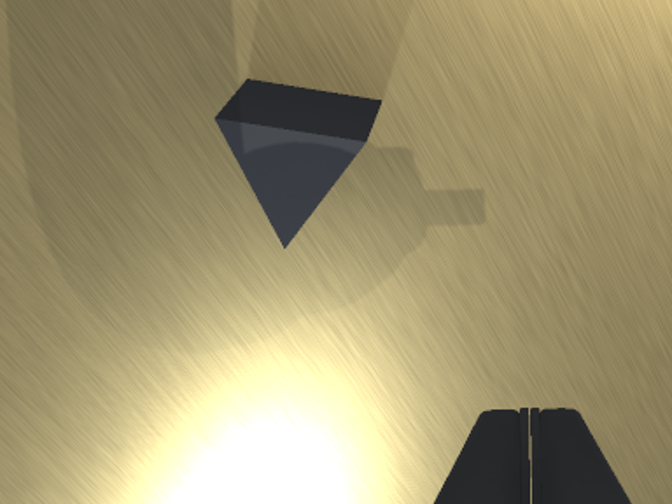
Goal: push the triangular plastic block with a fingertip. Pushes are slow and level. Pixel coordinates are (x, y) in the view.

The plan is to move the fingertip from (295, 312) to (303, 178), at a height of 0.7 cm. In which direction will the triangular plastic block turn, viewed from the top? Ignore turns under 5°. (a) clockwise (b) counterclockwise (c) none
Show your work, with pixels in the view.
In the view, it goes mostly up.
The center of mass is at (301, 148). Projected to the push's height, it's at (308, 136).
The push's line passes through the center of mass.
Pushing up, through the center of mass, slides it with almost no turn.
Answer: c
